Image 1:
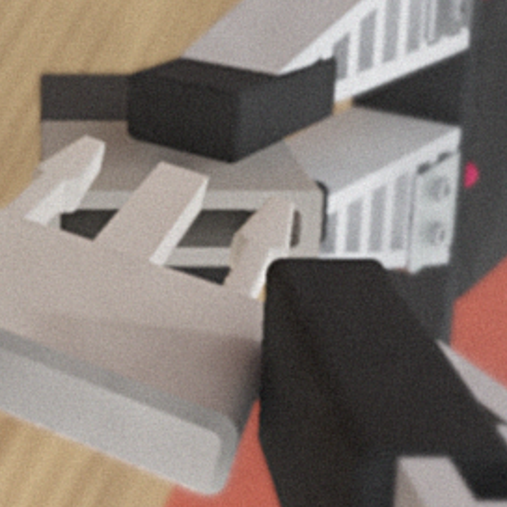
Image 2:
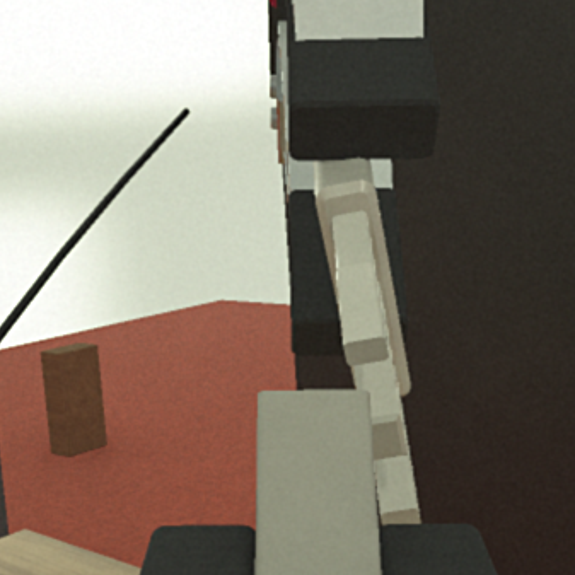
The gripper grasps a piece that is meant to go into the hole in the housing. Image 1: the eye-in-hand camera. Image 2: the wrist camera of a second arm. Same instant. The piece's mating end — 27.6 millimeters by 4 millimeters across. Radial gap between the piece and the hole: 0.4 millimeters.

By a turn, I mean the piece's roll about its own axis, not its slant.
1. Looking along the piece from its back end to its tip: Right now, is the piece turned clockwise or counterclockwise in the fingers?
Clockwise
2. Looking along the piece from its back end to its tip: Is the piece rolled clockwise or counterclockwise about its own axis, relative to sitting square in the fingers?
Clockwise
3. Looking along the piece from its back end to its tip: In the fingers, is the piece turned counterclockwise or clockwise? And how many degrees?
11° clockwise
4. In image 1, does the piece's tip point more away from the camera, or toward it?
Away
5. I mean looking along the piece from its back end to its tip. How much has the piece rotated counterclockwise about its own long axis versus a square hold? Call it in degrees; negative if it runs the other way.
-11
